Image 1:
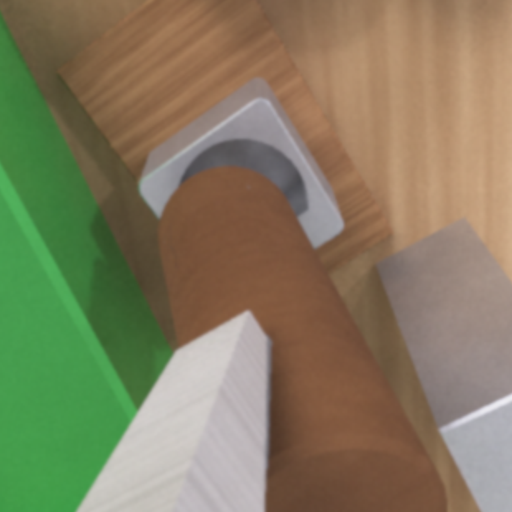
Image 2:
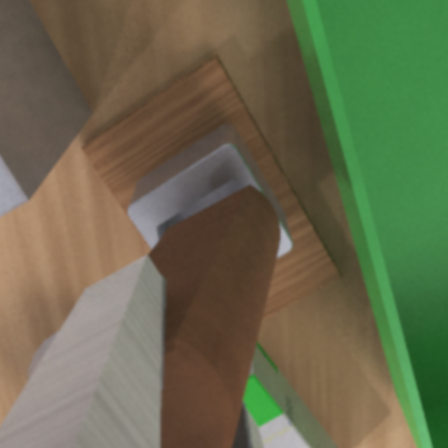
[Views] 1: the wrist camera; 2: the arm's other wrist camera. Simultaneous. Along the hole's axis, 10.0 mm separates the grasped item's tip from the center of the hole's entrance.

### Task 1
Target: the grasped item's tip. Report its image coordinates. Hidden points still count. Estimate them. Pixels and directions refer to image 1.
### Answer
(226, 233)
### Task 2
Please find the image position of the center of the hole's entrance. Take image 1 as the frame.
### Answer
(242, 208)
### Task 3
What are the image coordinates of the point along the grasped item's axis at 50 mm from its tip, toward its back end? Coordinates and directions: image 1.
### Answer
(269, 352)
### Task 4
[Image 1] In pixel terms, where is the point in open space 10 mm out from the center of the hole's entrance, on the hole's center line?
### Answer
(242, 222)
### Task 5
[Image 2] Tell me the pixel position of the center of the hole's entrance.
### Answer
(210, 229)
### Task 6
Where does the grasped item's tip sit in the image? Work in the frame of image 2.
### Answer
(224, 234)
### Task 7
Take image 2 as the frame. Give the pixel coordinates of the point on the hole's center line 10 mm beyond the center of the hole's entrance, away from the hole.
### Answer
(210, 242)
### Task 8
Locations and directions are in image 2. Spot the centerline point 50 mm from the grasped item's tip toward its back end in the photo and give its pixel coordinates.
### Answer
(188, 305)
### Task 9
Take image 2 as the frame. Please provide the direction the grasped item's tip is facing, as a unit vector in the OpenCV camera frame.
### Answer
[0.19, -0.45, 0.87]
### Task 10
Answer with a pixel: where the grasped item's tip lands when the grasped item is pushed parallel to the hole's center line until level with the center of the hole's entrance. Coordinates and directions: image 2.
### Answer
(223, 221)
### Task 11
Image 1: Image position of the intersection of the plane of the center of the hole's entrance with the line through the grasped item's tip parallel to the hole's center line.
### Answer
(227, 218)
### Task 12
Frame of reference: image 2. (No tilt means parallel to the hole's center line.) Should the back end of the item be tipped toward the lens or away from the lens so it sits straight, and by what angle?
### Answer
Away from the lens, 4°
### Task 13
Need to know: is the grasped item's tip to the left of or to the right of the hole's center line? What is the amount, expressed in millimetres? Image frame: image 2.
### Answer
Right, 3.4 mm
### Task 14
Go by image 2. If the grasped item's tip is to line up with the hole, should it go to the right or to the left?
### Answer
Left
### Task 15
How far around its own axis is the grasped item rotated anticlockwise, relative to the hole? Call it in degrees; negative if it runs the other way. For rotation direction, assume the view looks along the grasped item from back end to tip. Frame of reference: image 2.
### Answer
-2
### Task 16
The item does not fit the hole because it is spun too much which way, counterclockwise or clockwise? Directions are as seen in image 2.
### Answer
clockwise
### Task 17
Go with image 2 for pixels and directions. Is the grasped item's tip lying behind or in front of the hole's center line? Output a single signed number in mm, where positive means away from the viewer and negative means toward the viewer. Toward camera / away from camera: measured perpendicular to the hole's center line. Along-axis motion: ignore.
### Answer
-2.0
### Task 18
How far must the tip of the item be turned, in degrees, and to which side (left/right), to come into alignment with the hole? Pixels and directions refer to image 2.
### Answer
8 degrees, left
